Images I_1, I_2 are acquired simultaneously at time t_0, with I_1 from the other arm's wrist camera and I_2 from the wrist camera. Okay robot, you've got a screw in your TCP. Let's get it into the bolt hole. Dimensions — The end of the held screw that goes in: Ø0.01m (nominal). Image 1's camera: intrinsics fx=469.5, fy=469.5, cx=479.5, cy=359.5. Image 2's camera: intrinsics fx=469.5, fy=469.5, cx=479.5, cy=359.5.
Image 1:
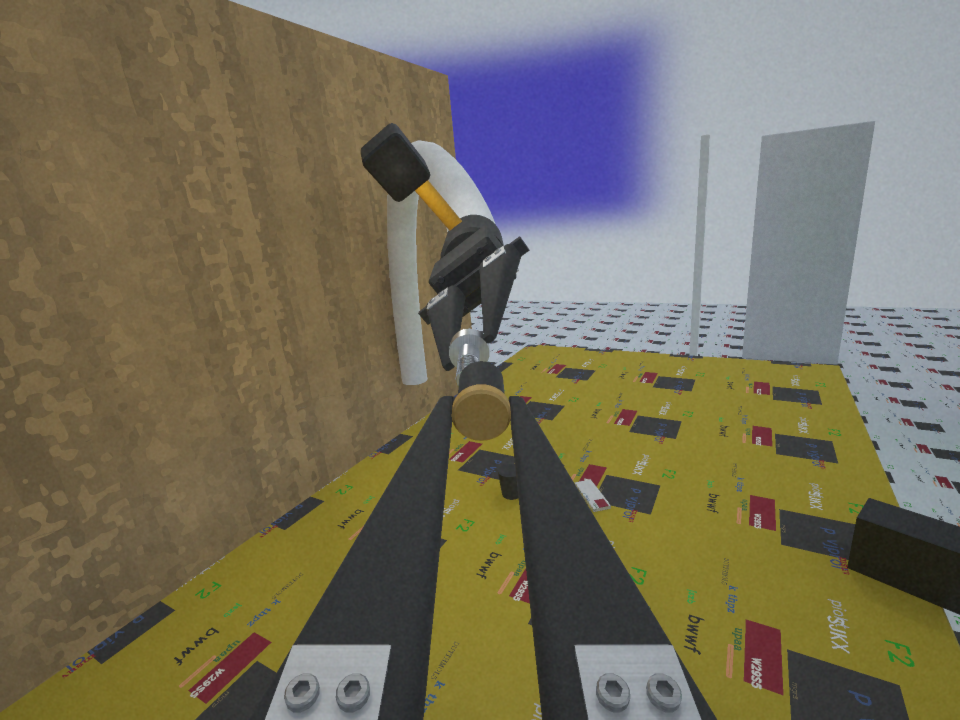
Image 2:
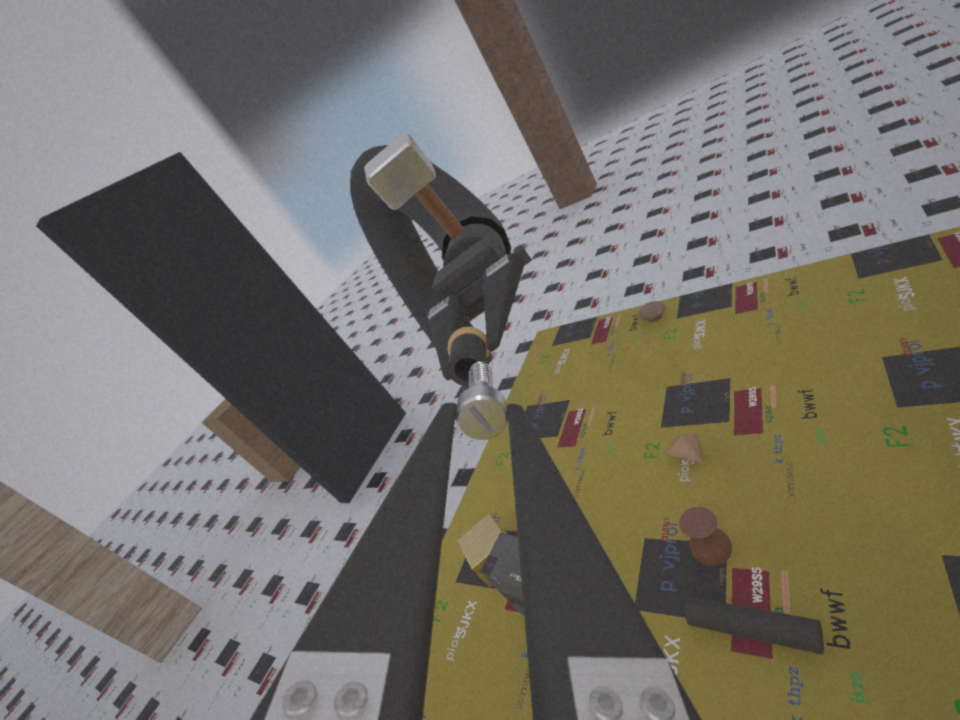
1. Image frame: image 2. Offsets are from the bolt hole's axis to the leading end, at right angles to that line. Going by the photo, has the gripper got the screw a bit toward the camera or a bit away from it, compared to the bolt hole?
A bit toward the camera, 1.5 mm.
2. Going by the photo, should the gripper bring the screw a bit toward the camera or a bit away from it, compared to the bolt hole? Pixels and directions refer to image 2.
A bit away from the camera, 1.5 mm.
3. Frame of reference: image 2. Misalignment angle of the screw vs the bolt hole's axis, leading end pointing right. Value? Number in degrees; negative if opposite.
-0.7
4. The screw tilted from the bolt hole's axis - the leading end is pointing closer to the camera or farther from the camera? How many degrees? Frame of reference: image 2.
1.2° closer
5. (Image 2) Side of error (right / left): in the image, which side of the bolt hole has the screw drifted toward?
Right
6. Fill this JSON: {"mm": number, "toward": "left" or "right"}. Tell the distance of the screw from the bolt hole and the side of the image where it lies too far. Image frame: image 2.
{"mm": 5.9, "toward": "right"}
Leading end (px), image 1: [467, 381]
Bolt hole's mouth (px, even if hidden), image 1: [481, 380]
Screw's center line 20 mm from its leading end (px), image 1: [468, 361]
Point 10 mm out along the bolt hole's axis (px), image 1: [481, 369]
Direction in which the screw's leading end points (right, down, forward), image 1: [0.00, 0.39, -0.92]
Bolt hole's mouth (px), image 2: [467, 369]
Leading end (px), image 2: [480, 371]
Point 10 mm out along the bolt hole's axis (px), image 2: [466, 379]
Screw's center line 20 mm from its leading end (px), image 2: [481, 394]
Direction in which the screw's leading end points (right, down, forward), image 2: [-0.01, -0.43, 0.90]
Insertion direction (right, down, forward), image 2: [0.00, -0.41, 0.91]
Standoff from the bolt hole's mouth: 4.7 mm
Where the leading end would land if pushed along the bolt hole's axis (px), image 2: [480, 366]
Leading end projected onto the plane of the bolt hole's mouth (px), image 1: [467, 386]
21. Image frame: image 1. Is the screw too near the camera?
No
